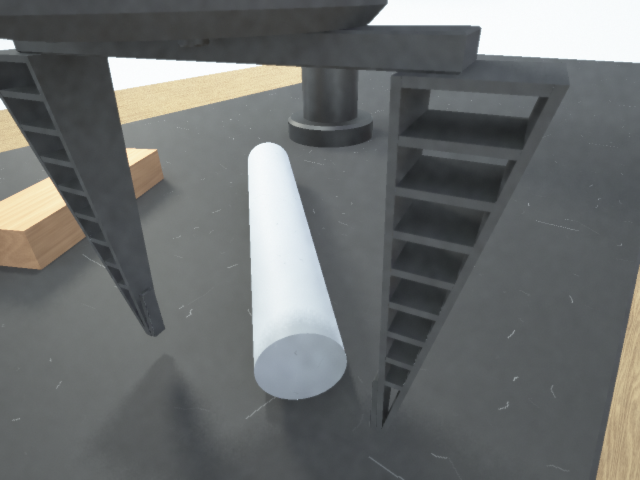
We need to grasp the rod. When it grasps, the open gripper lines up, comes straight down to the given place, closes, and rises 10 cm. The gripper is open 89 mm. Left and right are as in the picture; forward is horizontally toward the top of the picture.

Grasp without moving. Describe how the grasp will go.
A finger catches its edge, and pushes it aside.
